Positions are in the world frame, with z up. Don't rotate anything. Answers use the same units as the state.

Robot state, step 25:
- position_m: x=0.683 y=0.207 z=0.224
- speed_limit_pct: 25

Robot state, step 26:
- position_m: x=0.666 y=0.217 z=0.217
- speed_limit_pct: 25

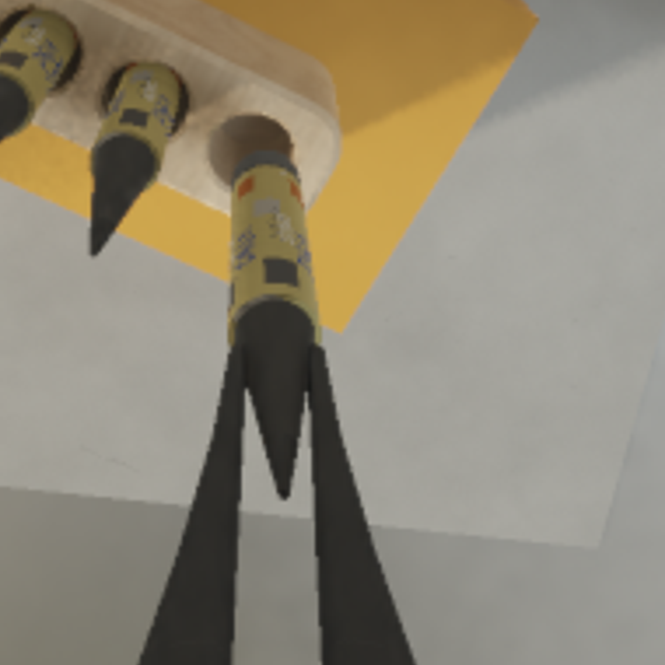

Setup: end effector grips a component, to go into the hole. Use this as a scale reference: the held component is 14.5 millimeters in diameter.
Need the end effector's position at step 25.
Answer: x=0.683 y=0.207 z=0.224

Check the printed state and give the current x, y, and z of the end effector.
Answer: x=0.666 y=0.217 z=0.217

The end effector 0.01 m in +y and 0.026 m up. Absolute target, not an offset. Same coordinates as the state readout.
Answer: x=0.666 y=0.227 z=0.243
